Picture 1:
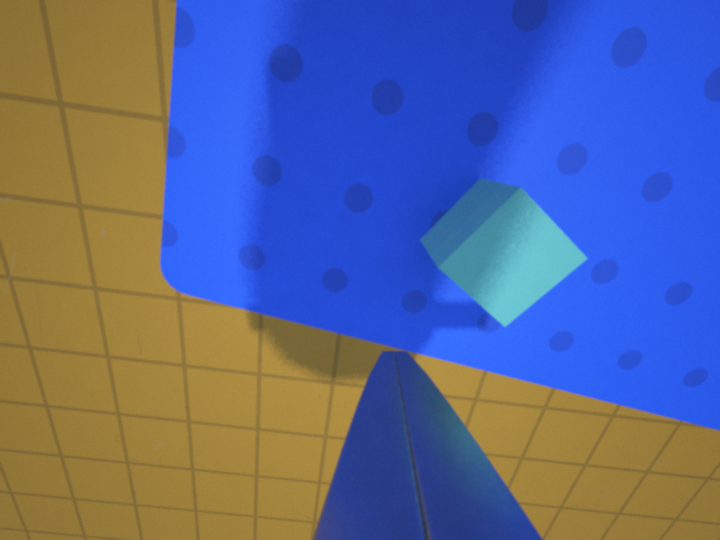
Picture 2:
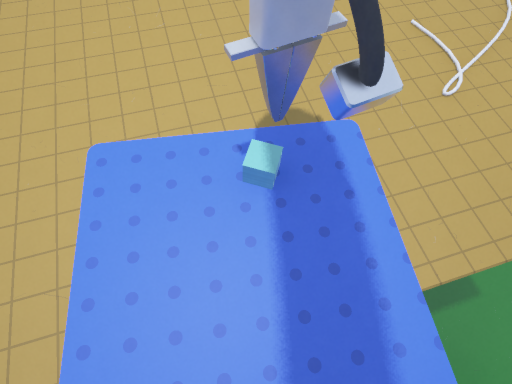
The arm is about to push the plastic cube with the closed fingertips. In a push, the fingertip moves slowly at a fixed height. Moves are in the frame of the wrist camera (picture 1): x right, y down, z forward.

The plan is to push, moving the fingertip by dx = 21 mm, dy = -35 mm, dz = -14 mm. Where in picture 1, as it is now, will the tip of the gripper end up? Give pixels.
(463, 265)

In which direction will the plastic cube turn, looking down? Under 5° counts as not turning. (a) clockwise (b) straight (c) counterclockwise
a

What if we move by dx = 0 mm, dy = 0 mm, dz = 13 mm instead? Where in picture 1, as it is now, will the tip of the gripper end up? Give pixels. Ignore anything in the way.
(390, 351)

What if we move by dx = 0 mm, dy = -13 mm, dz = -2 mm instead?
(394, 326)

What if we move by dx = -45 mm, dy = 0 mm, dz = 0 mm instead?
(271, 360)
